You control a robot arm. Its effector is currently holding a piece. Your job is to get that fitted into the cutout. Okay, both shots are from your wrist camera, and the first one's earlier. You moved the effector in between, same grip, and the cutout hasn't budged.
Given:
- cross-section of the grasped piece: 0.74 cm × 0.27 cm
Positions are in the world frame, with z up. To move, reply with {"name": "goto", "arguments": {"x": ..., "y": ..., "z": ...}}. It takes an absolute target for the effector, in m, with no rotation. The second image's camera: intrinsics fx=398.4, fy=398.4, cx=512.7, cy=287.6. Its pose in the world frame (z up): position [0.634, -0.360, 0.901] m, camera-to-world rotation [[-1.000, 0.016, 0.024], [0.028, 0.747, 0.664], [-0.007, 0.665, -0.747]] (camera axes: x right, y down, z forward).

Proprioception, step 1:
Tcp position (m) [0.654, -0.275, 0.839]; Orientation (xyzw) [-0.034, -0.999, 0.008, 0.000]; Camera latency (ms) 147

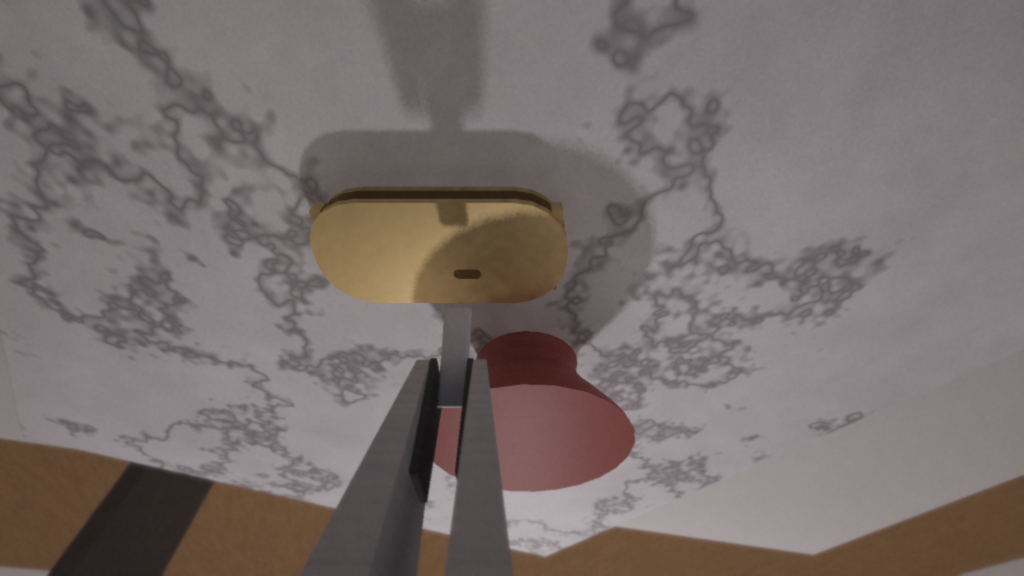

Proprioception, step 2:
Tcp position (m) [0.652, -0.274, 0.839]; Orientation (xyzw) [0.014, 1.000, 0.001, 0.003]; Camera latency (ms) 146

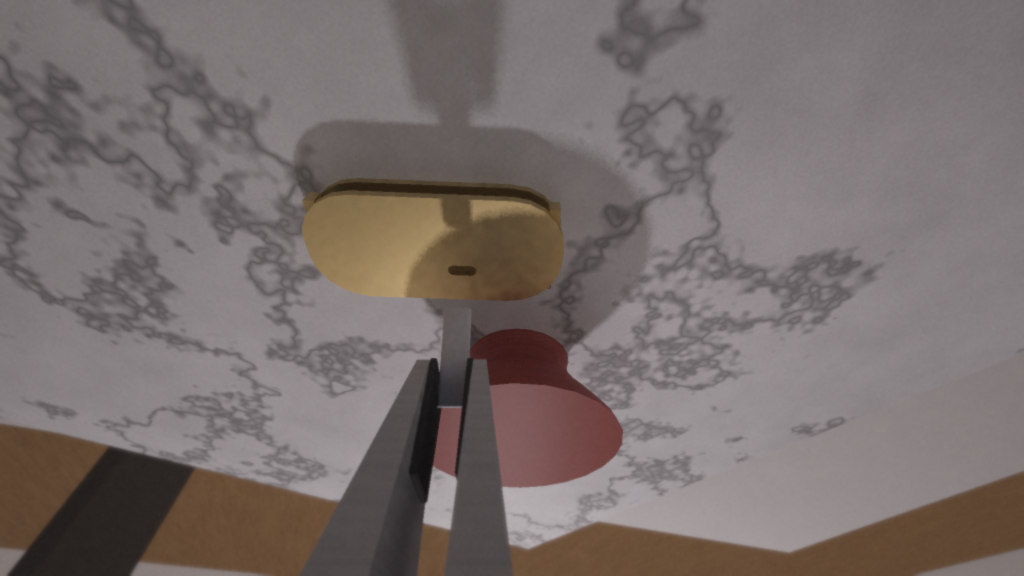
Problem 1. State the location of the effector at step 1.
[0.654, -0.275, 0.839]
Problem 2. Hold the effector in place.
{"name": "goto", "arguments": {"x": 0.652, "y": -0.274, "z": 0.839}}
